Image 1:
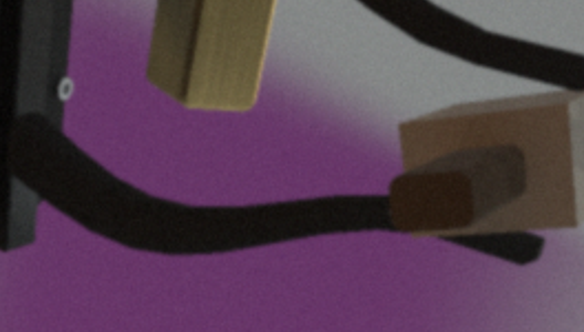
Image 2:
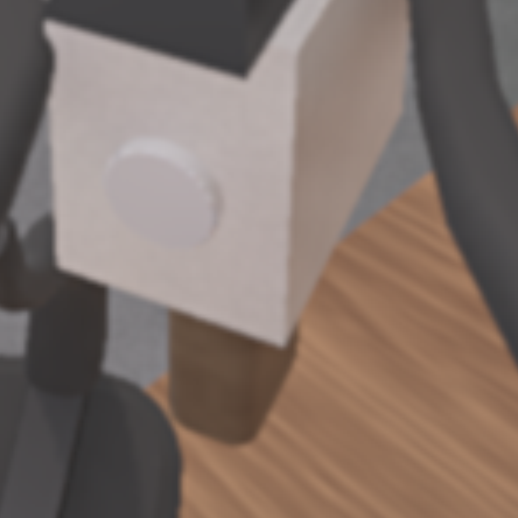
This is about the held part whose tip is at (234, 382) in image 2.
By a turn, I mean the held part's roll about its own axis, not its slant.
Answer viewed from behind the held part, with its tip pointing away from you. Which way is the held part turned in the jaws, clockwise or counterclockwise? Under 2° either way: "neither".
clockwise
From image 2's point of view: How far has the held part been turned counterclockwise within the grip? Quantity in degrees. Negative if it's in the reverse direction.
-21
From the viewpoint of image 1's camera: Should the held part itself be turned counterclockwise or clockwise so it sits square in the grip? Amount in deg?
clockwise, 21°
